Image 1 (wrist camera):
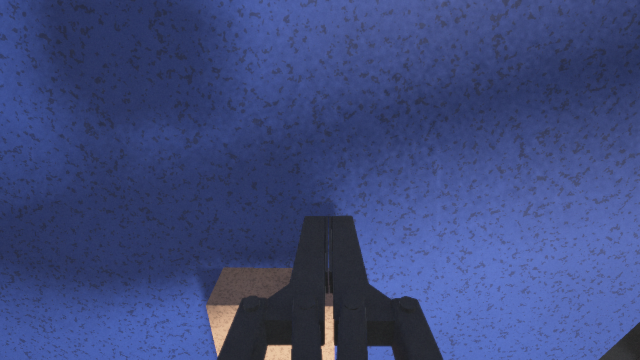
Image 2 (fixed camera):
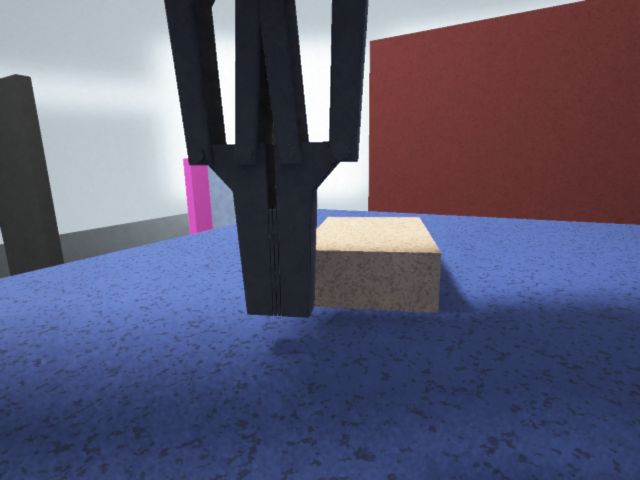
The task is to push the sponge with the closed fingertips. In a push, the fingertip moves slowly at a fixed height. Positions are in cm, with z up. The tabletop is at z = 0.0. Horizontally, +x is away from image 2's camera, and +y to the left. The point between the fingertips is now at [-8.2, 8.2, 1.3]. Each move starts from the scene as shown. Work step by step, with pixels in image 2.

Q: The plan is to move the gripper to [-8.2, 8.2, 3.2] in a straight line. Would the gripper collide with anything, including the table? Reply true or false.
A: Path of the gripper's tip: [281, 309] to [279, 256]
Height above the table: 1.3 cm to 3.2 cm
Nothing is in the way.
Answer: false

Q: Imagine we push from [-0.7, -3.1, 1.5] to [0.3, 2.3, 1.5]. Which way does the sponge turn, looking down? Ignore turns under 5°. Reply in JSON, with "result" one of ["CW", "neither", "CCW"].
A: Center of mass: [370, 253]
Path: [504, 246] to [401, 244]
Looking along the push, its line passes 1.3 cm right of the center of mass.
Pushing on the right turns it counterclockwise.
Answer: {"result": "CCW"}

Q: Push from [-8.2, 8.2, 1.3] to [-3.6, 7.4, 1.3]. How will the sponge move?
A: Center of mass: [370, 253]
Path: [281, 309] to [309, 269]
Looking along the push, its line passes 2.7 cm left of the center of mass.
Pushing on the left turns it clockwise.
Answer: It slides, and turns clockwise by about 5° (seen from above).

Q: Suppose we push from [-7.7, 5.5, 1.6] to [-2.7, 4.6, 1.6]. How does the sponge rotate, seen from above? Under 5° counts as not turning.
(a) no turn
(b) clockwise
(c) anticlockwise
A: Center of mass: [370, 253]
Path: [358, 294] to [366, 257]
Looking along the push, its line passes 0.1 cm left of the center of mass.
That leaves almost no lever to turn it.
Answer: a

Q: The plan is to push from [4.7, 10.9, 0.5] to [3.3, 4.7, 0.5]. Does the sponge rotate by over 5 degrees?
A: Center of mass: [370, 253]
Path: [261, 246] to [353, 249]
Looking along the push, its line passes 3.8 cm left of the center of mass.
Pushing on the left turns it clockwise.
Answer: Yes.
